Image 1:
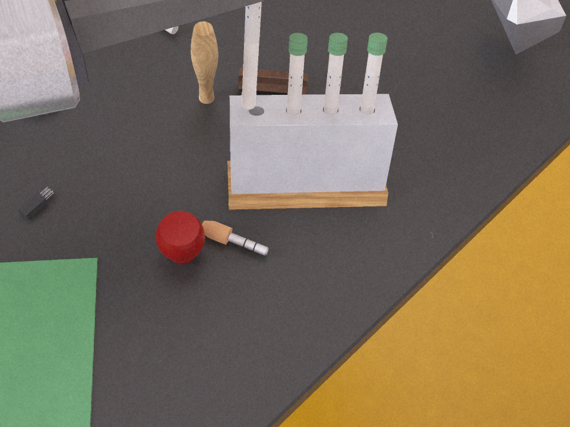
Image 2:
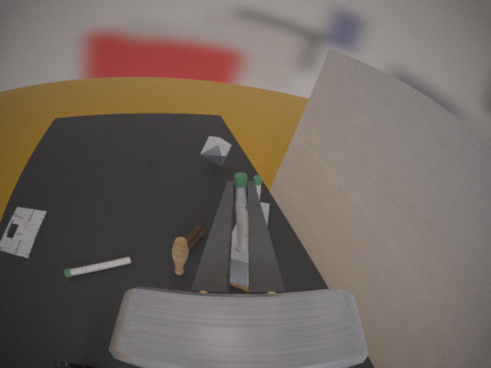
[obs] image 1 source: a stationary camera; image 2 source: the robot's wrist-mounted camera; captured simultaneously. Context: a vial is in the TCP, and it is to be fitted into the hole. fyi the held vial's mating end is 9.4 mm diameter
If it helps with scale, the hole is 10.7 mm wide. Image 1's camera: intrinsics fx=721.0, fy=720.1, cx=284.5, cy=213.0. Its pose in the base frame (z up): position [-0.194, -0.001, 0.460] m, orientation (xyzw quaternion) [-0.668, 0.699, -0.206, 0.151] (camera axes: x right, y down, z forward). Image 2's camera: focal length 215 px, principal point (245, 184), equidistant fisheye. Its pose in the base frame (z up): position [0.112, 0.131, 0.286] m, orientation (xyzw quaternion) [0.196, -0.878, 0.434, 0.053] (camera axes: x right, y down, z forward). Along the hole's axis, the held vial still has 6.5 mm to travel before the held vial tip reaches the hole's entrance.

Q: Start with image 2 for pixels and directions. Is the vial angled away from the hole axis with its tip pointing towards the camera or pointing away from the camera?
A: Towards
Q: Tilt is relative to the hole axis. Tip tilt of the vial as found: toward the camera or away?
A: As found, the tip is tilted 1.8° toward the camera.
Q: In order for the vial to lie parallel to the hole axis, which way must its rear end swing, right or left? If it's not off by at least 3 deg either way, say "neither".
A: neither
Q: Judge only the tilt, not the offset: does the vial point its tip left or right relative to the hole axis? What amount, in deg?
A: 0.7 deg left
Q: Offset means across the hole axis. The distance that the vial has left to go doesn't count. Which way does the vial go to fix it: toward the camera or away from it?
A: Away from the camera, 6.3 mm.
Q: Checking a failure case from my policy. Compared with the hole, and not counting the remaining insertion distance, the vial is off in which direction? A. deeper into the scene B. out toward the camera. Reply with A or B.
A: B
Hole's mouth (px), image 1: (256, 110)
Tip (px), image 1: (248, 105)
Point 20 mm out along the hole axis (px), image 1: (256, 86)
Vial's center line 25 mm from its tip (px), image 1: (250, 74)
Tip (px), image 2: (240, 248)
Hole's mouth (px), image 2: (239, 248)
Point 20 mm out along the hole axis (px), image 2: (239, 237)
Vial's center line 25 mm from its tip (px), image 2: (240, 234)
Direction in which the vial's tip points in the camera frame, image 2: [-0.02, 0.84, 0.55]
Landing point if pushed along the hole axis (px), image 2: (240, 252)
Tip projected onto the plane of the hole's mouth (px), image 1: (248, 113)
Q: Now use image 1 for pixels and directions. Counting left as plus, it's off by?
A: 5.5 mm
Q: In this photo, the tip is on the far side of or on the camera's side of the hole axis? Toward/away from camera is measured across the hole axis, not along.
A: Camera's side
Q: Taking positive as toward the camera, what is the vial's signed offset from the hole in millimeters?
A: +3.3 mm
